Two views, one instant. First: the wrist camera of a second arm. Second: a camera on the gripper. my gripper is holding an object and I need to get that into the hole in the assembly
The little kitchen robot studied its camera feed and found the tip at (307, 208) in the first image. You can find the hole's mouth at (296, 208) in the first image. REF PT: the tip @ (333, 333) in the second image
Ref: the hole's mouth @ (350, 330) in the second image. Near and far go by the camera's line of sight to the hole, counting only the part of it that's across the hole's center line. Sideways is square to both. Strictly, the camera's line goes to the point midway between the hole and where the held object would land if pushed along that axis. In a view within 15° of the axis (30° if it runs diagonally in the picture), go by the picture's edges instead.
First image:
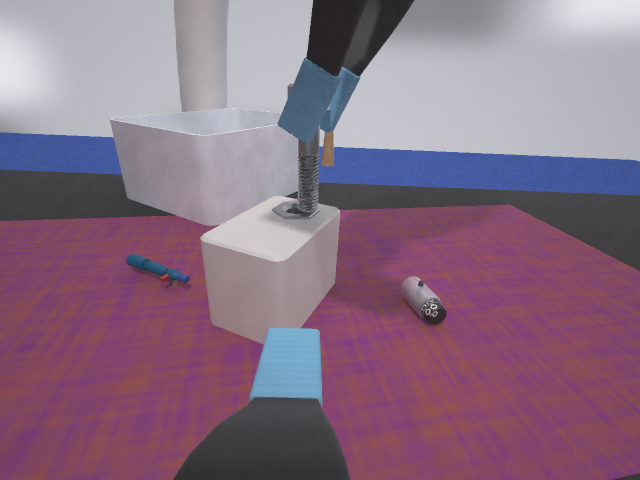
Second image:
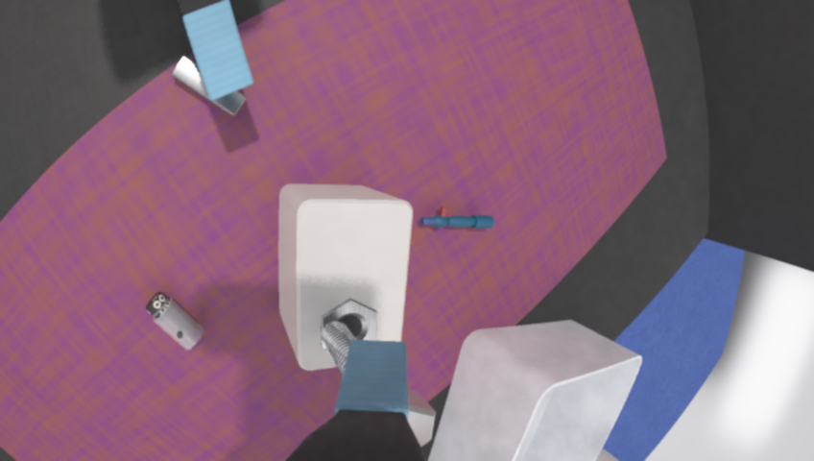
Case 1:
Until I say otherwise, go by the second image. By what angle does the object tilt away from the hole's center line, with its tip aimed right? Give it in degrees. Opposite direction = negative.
-0.9
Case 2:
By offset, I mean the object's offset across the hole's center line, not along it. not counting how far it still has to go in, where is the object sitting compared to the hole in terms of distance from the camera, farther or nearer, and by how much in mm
nearer, 4.4 mm
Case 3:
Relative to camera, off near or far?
Near
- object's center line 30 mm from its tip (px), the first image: (308, 156)
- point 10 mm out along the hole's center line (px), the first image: (296, 192)
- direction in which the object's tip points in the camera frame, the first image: [-0.03, 0.89, 0.45]
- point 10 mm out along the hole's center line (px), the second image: (358, 341)
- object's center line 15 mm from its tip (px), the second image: (345, 351)
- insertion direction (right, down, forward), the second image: [-0.45, -0.23, 0.87]
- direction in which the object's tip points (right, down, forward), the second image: [-0.46, -0.21, 0.86]
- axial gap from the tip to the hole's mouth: 2.0 mm
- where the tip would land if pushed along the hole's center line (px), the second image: (332, 331)
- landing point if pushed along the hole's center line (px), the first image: (307, 211)
